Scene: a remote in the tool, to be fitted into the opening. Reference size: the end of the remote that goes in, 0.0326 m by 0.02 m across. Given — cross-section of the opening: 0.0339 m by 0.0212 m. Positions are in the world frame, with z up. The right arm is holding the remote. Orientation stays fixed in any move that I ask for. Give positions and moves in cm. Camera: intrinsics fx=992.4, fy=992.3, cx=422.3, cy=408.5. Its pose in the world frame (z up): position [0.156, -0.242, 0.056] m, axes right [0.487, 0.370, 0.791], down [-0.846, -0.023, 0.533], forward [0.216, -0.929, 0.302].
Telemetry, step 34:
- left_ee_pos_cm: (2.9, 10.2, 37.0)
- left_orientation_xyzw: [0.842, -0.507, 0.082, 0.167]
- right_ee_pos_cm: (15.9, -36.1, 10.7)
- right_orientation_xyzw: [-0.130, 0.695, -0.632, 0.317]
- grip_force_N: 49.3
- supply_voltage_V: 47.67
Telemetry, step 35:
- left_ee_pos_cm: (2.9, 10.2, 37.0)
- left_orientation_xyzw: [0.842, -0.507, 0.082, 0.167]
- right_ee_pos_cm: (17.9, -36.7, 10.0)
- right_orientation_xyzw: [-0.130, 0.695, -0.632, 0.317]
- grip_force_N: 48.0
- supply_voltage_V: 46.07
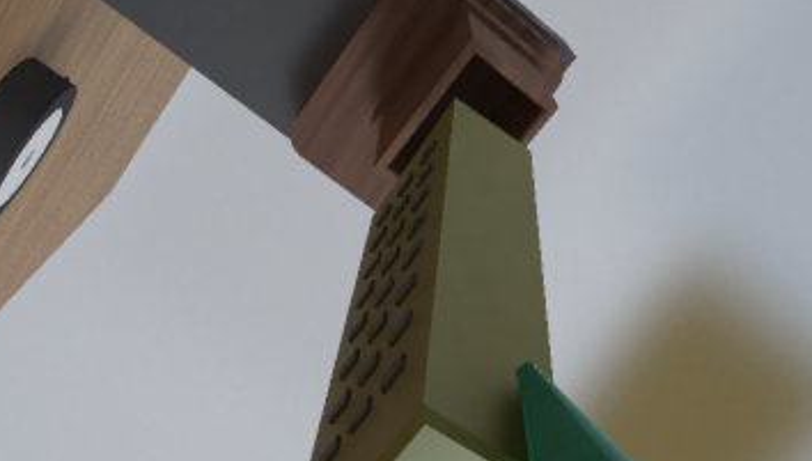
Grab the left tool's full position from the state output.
(2.9, 10.2, 37.0)
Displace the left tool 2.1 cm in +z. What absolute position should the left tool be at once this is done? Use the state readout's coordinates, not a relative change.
(2.9, 10.2, 39.1)
